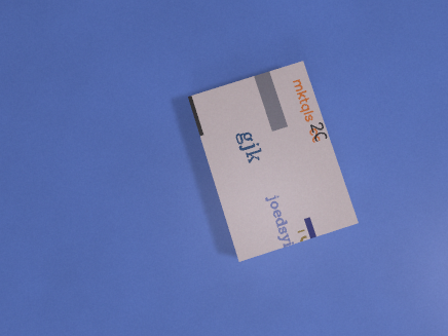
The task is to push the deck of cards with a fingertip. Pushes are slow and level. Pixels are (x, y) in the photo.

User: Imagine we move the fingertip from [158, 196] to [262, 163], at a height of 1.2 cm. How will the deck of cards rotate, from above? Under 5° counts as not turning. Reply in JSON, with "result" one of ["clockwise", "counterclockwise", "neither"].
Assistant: {"result": "neither"}
